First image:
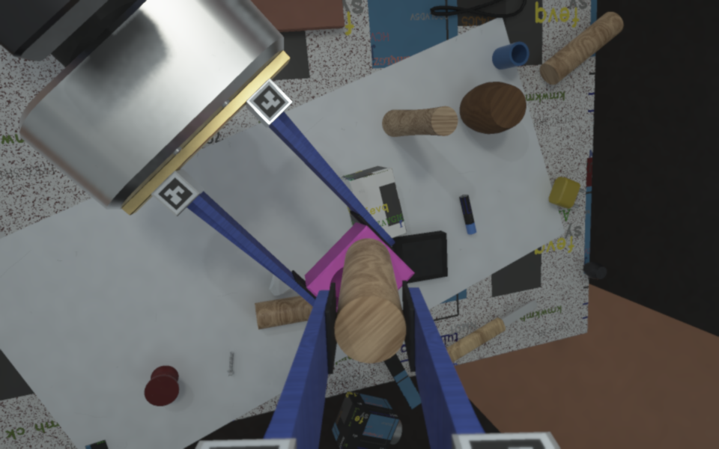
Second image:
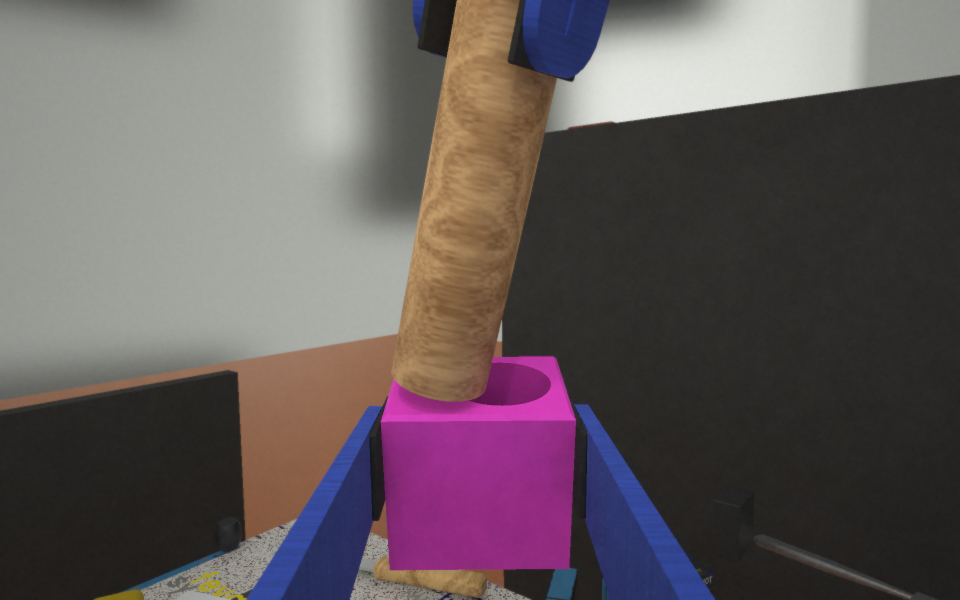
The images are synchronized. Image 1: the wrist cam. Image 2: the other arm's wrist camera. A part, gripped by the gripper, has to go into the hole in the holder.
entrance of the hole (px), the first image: (354, 288)
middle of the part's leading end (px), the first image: (367, 260)
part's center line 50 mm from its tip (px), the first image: (368, 289)
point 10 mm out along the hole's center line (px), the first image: (356, 292)
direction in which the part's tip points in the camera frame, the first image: [0.01, -0.19, 0.98]
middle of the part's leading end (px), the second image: (439, 377)
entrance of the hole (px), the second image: (500, 382)
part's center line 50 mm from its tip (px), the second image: (475, 198)
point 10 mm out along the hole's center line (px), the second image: (500, 350)
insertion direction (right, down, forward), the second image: [0.01, 0.95, 0.30]
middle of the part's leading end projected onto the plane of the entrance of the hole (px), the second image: (439, 393)
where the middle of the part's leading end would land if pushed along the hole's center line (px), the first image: (366, 259)
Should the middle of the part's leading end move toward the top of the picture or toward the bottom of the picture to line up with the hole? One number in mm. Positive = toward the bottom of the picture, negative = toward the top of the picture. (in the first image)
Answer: 16.9
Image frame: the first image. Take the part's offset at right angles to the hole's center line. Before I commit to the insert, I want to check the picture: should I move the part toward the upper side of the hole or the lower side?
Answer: Move it toward the lower side in the picture.
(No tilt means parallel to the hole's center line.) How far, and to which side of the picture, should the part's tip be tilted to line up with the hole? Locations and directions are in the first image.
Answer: 8.7° to the left
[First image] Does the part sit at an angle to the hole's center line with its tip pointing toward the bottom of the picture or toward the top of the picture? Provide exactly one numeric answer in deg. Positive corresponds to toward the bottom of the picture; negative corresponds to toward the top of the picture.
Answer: -8.1
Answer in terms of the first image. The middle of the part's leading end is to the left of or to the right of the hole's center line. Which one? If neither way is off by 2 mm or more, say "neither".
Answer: right
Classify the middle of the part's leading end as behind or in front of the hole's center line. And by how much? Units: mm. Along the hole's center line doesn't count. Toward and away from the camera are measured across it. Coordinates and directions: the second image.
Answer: in front, 6.5 mm
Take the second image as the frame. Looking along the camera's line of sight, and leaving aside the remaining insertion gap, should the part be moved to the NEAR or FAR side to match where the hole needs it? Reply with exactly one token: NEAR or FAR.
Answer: FAR
